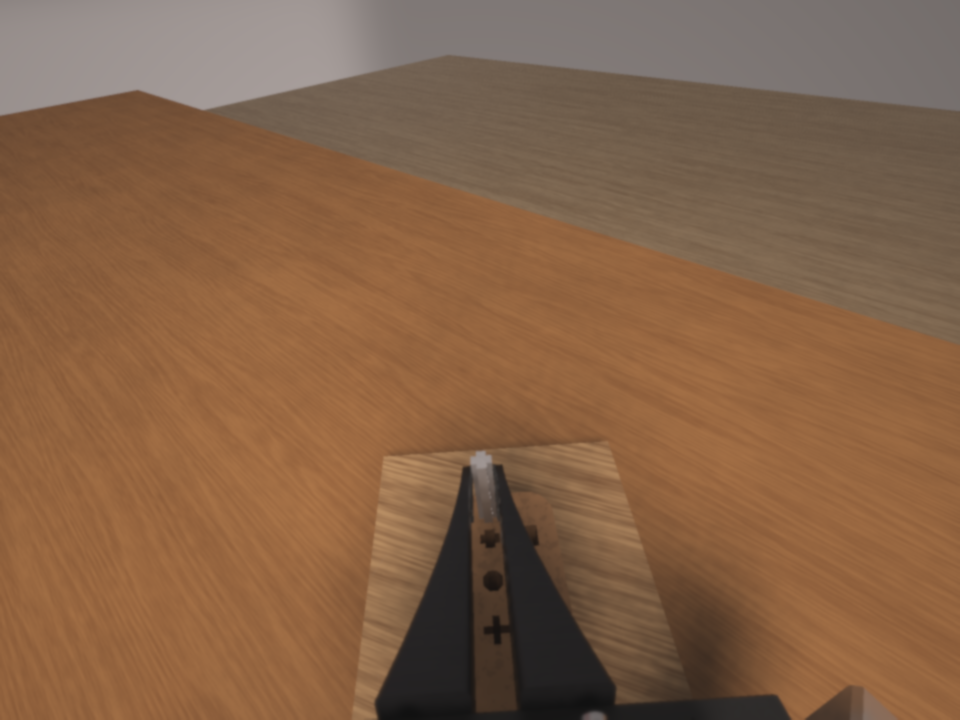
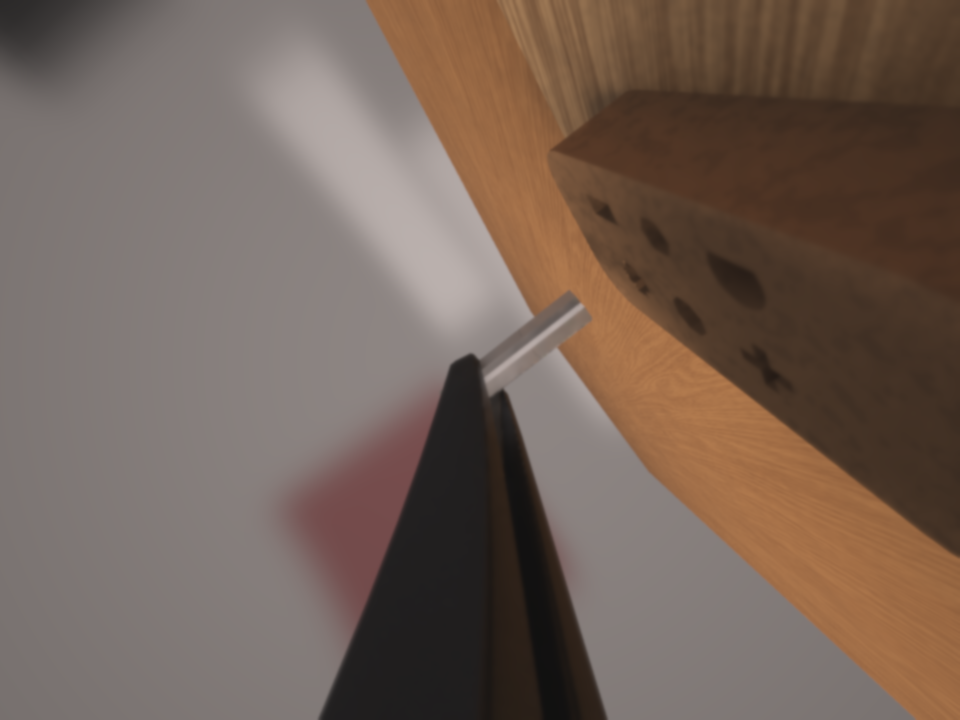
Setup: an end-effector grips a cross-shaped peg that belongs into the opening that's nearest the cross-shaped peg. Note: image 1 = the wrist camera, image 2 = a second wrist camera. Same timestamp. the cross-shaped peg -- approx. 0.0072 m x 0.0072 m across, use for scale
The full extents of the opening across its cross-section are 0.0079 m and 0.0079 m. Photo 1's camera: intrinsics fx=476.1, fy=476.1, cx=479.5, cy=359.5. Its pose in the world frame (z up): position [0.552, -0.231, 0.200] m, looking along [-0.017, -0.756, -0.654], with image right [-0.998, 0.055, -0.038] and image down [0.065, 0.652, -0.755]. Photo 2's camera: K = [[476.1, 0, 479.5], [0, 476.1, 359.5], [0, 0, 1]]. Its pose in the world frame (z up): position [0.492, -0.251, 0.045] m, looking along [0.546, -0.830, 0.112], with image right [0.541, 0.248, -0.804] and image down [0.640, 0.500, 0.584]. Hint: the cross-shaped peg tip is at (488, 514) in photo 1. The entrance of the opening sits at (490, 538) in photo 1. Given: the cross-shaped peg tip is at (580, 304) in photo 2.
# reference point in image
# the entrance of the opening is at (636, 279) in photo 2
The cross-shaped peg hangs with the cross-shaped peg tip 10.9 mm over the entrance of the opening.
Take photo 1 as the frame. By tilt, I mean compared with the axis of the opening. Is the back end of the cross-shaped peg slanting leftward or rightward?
It slants leftward.
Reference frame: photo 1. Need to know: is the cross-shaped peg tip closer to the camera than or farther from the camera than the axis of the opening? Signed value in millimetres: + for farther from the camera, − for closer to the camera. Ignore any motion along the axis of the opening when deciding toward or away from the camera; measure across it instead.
+4
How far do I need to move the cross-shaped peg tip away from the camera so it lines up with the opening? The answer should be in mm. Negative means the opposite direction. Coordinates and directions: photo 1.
-4
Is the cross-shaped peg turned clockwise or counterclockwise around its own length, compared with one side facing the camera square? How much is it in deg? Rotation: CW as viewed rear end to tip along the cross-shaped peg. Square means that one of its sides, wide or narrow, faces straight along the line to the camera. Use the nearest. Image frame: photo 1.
4 deg clockwise
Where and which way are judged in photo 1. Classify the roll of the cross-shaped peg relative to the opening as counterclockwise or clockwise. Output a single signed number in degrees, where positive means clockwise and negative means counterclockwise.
+1
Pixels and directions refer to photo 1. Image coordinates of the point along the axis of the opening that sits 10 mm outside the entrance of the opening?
(489, 525)
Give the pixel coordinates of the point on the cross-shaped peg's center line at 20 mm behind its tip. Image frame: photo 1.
(484, 484)
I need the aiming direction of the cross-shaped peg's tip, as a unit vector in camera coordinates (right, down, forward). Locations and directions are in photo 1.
[0.09, 0.75, 0.65]
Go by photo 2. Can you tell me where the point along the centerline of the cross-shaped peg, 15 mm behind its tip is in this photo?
(522, 350)
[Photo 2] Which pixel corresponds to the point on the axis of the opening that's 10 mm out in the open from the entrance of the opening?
(593, 310)
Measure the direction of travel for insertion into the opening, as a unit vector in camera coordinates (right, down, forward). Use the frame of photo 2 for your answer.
[0.80, -0.58, -0.11]
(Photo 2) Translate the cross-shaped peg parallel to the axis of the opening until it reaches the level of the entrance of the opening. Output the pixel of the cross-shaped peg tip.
(625, 272)
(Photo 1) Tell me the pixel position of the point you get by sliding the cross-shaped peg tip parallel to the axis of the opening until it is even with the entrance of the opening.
(489, 528)
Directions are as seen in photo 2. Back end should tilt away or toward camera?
toward
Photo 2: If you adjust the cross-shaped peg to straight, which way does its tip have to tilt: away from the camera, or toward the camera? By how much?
Away from the camera, 2 degrees
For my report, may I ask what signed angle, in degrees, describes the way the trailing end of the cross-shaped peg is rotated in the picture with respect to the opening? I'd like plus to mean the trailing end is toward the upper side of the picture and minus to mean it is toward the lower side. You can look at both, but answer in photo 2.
-2°
